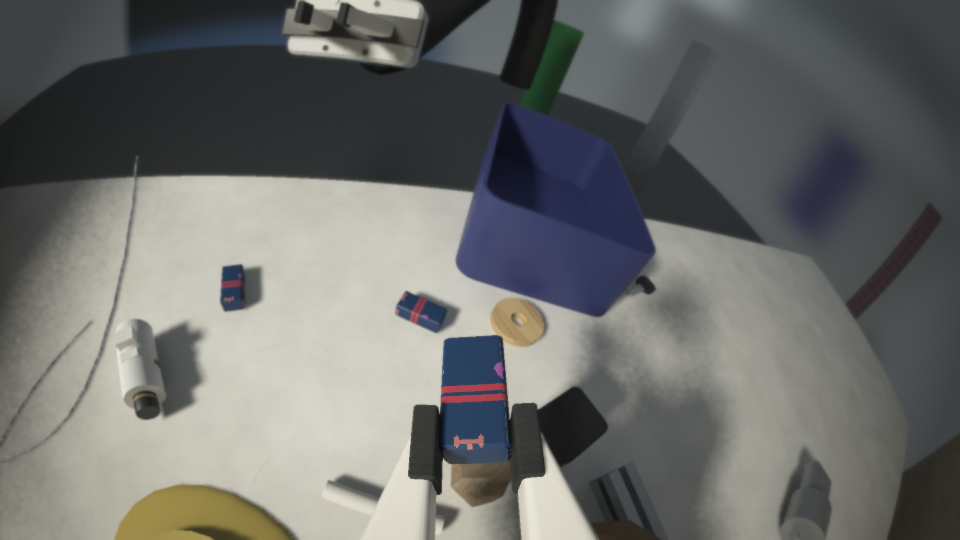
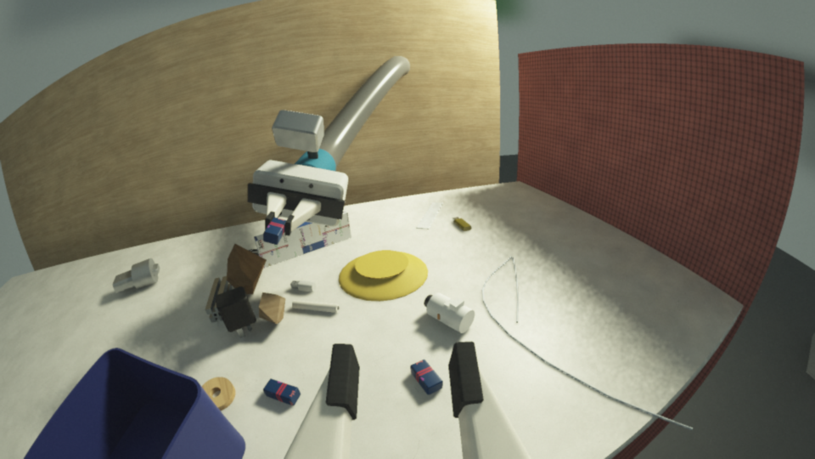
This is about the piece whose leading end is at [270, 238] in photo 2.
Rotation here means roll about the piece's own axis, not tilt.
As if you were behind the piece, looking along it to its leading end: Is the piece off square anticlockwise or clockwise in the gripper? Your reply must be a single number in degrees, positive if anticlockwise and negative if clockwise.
+4

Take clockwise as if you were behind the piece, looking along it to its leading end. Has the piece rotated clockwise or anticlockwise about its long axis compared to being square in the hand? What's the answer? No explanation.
Anticlockwise
